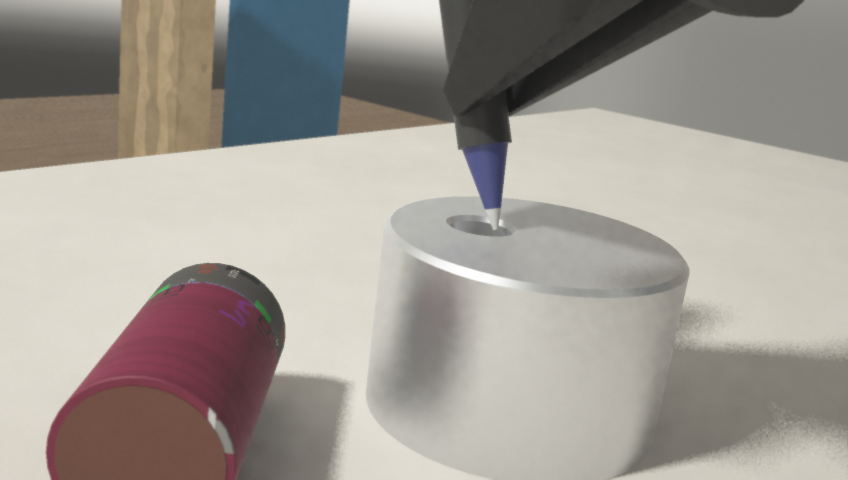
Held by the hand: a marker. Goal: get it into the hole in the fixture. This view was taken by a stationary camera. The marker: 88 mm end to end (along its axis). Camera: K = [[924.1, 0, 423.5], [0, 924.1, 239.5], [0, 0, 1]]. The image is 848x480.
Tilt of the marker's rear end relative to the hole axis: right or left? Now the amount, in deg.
16° left

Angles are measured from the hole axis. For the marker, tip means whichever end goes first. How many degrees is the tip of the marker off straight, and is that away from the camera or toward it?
14°, toward the camera

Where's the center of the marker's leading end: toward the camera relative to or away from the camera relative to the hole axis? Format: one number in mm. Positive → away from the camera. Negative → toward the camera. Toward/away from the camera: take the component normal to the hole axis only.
-3

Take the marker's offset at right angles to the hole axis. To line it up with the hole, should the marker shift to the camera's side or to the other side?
the other side
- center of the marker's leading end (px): [495, 229]
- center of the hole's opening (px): [481, 225]
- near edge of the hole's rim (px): [480, 233]
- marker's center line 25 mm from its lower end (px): [482, 125]
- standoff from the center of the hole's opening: 0 mm
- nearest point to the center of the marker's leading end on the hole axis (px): [481, 223]
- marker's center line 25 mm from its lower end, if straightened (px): [510, 127]
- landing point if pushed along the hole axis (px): [495, 231]
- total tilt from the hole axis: 21°
